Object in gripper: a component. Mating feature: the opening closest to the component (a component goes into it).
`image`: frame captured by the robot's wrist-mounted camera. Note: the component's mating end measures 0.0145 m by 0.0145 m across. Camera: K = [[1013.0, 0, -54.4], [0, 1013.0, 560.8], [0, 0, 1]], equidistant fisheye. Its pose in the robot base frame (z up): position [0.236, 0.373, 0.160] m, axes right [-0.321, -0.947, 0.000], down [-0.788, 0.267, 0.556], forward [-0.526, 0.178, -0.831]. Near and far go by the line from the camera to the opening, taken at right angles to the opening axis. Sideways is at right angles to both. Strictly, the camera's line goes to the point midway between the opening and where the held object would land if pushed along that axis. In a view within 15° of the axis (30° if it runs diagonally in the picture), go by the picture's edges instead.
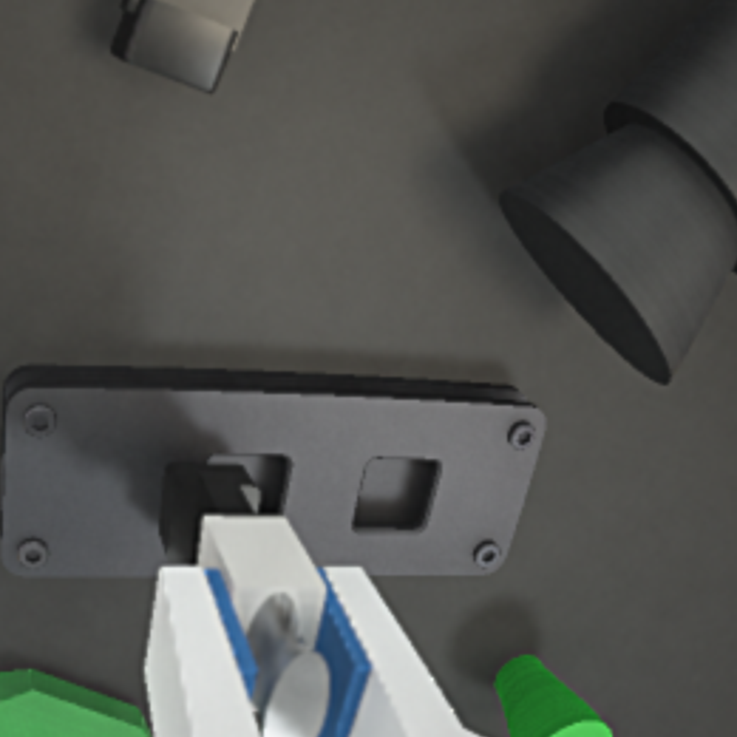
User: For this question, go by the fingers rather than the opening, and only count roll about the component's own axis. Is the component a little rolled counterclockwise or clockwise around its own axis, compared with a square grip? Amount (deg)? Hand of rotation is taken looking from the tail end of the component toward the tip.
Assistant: 0.1 deg clockwise

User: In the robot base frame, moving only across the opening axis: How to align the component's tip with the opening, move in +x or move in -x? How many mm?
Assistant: 1.9 mm -x

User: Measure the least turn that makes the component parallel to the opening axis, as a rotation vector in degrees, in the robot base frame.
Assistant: [0, -6, 0]

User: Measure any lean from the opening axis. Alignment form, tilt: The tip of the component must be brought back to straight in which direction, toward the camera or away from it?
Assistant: The tip must be brought back 5.6° toward the camera.

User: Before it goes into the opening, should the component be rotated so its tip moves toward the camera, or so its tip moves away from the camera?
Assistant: It should be rotated so its tip moves toward the camera.

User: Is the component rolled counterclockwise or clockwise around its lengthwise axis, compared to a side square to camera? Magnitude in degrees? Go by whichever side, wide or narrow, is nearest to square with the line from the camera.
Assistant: 29.2 deg clockwise

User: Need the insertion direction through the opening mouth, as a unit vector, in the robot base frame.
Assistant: [0.00, 0.00, -1.00]

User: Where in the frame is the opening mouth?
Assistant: (244, 494)

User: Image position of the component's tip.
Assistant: (201, 499)

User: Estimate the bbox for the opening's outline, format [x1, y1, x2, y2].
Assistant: [198, 456, 290, 530]

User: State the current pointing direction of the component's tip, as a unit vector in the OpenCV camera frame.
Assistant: [0.03, -0.47, 0.88]

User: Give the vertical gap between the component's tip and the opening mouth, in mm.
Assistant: 1.0

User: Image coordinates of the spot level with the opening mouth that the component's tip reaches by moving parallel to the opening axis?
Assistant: (199, 497)

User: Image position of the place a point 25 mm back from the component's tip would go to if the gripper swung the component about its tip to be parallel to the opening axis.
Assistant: (234, 582)
